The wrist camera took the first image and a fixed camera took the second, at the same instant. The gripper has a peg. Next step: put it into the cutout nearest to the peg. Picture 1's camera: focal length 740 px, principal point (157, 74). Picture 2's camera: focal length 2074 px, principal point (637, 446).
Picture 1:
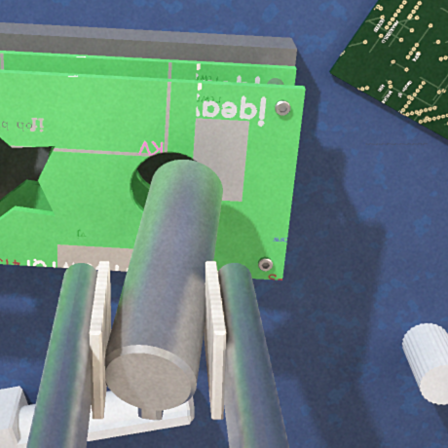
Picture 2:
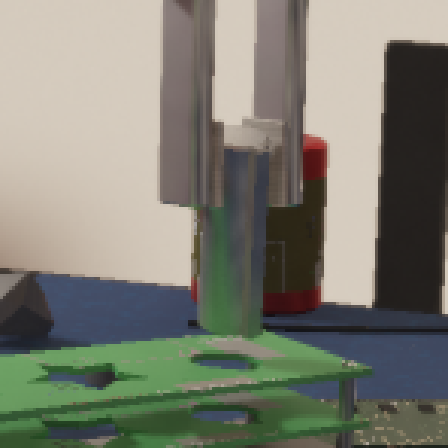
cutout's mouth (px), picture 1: (169, 188)
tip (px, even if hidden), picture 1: (187, 186)
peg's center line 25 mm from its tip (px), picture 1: (173, 253)
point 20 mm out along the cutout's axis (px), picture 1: (168, 225)
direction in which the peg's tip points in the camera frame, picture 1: [0.16, -0.50, 0.85]
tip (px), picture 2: (229, 324)
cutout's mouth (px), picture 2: (226, 359)
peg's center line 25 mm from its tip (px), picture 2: (232, 248)
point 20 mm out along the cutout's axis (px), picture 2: (228, 294)
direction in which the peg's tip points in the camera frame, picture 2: [-0.13, 0.88, 0.46]
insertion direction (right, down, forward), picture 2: [-0.08, 0.96, 0.25]
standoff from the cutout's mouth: 0.9 cm
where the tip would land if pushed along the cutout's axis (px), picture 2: (228, 354)
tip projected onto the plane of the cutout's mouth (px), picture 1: (187, 170)

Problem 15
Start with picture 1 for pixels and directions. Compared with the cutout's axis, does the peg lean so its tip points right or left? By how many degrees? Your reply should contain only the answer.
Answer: 8° right

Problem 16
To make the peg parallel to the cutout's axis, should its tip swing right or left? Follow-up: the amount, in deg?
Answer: 8° left

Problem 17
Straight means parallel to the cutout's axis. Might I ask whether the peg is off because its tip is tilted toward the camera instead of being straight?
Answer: Yes

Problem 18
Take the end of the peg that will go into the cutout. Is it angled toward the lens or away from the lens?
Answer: Toward the lens

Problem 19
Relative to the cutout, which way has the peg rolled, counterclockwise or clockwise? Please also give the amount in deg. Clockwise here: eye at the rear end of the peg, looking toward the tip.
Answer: 3° counterclockwise

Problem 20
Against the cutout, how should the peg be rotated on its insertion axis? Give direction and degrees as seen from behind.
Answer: Clockwise 3°

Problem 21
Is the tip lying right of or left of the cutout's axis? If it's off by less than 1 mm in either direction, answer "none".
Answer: right

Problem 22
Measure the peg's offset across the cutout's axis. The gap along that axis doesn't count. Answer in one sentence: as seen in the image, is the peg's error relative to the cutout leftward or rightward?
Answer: Its error is rightward.

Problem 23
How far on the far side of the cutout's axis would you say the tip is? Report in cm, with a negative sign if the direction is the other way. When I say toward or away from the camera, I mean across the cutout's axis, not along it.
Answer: -0.6

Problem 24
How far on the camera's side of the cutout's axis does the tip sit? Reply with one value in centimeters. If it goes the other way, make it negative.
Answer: 0.6

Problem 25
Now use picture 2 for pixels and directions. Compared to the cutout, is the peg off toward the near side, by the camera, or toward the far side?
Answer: Toward the far side, 7 mm.

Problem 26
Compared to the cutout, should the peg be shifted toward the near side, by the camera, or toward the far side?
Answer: Toward the near side, 7 mm.
